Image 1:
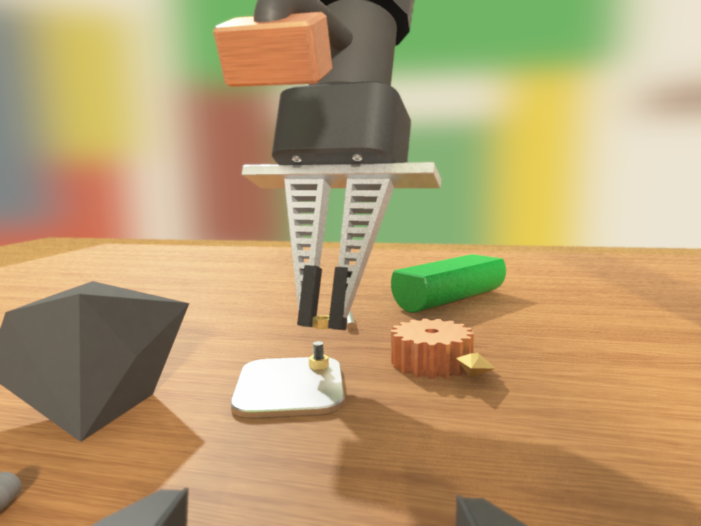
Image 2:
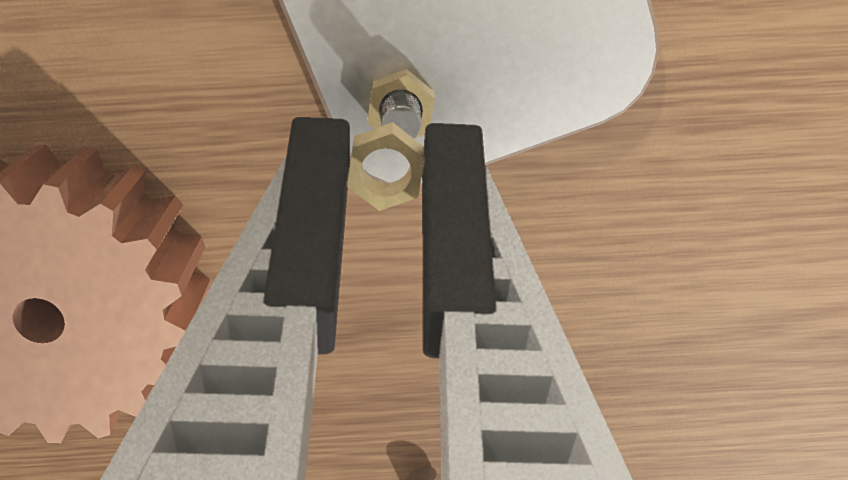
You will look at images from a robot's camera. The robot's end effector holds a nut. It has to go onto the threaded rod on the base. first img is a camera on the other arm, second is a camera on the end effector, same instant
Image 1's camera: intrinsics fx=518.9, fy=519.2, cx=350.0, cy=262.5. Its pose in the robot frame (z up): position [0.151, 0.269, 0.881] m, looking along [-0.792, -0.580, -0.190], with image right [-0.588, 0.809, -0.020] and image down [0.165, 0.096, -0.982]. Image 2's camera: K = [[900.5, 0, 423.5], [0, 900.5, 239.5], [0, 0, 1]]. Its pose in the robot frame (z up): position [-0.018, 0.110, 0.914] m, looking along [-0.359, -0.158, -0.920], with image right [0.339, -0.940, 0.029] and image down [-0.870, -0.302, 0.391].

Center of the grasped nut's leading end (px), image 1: [322, 327]
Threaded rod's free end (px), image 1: [318, 343]
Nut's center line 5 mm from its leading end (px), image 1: [322, 317]
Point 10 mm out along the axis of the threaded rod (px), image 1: [317, 325]
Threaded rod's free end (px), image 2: [401, 125]
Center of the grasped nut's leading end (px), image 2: [386, 159]
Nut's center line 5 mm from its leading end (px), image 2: [385, 172]
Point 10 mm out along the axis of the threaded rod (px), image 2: [401, 145]
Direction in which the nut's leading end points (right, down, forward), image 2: [-0.03, -0.42, 0.91]
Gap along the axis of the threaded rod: 8.4 mm
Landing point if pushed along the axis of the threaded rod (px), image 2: [386, 142]
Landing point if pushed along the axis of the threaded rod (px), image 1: [323, 342]
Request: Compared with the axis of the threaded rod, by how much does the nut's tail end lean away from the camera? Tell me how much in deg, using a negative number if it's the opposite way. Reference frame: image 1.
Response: 2
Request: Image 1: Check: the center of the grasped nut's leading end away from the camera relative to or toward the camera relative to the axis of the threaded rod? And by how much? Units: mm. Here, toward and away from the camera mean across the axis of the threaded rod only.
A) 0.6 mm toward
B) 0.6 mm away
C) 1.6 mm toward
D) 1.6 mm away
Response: D
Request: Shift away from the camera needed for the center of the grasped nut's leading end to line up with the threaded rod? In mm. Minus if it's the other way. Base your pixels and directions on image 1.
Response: -1.6
